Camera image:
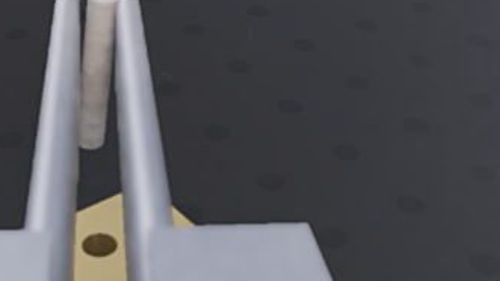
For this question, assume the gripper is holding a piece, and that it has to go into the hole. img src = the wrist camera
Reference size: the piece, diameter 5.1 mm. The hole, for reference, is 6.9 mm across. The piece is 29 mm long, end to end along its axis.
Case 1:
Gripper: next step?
Swing the piece's upper end 5.4 degrees left and 2.6 degrees closer to the camera, pivoting on its tip. Shift the piece 1.6 mm right. Then push it straight in.
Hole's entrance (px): (99, 245)
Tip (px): (89, 142)
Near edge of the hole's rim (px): (99, 257)
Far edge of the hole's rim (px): (99, 232)
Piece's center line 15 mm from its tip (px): (96, 69)
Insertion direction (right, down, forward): [-0.03, 0.87, 0.50]
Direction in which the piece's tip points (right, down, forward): [-0.12, 0.89, 0.45]
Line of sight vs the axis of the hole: 48.6 degrees
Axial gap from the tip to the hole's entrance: 24.0 mm
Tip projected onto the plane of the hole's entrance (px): (90, 246)
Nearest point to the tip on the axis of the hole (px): (98, 141)
